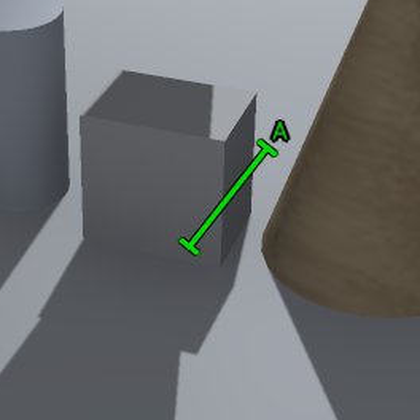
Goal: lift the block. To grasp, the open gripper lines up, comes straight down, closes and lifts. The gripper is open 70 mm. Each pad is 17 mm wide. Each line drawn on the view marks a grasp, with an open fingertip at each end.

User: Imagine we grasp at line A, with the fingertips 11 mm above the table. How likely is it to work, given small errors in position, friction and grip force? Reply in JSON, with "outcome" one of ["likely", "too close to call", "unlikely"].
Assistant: {"outcome": "likely"}
